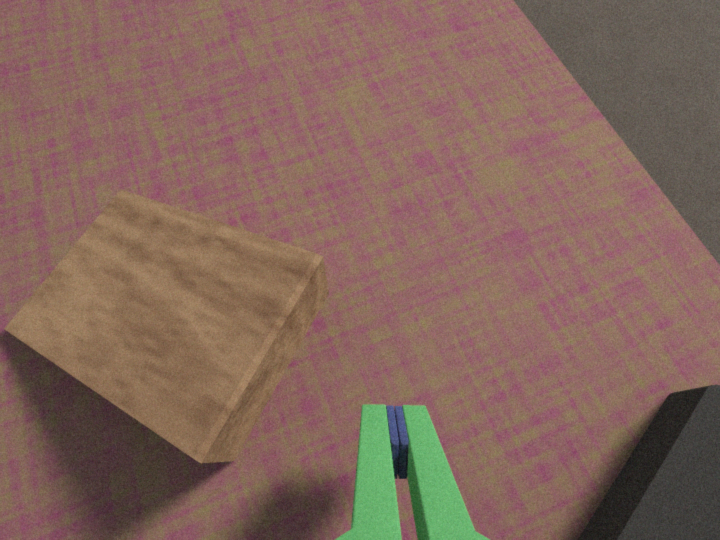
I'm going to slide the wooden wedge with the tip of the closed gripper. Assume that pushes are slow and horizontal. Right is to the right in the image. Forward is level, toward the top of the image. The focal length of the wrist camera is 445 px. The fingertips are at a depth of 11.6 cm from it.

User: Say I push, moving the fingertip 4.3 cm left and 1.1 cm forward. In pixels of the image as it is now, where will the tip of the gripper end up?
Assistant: [233, 376]

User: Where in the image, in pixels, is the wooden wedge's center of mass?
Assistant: [192, 318]

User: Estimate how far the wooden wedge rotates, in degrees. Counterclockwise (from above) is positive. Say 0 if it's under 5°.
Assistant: -10

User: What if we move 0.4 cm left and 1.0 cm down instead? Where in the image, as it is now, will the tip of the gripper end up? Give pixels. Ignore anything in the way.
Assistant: [376, 423]

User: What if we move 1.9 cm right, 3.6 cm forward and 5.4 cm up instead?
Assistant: [515, 187]

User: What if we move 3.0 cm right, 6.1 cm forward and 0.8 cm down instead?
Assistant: [478, 228]

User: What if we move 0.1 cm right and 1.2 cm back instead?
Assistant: [398, 471]
